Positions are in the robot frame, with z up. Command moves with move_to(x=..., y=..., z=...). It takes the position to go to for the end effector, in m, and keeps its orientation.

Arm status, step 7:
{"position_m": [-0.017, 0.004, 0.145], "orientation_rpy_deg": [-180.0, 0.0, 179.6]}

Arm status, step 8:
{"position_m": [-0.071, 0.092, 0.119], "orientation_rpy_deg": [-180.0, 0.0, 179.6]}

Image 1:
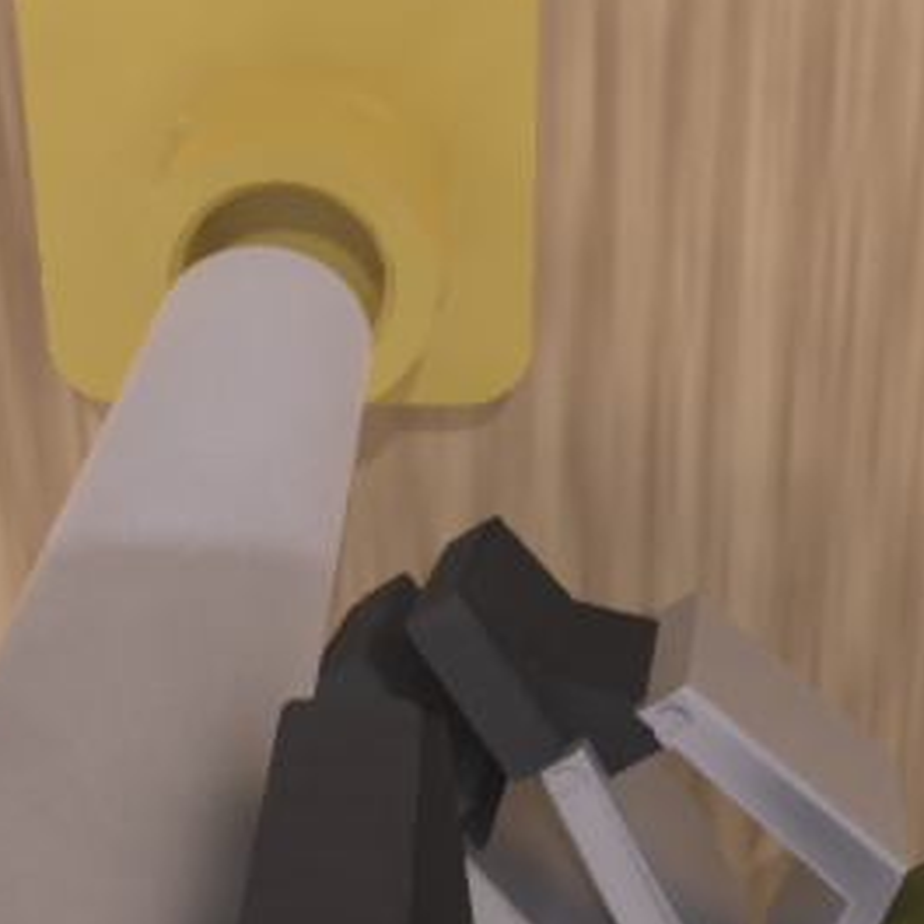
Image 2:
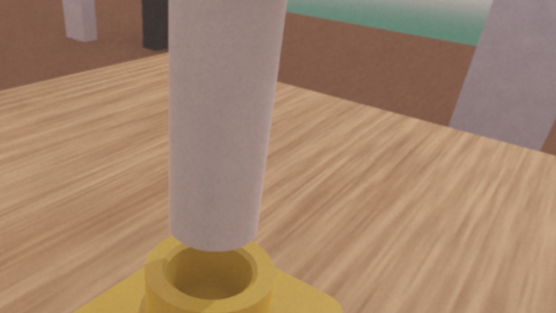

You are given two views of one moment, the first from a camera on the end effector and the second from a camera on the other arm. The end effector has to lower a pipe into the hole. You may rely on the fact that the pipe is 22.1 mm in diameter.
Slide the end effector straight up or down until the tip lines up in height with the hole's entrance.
move_to(x=-0.071, y=0.092, z=0.106)
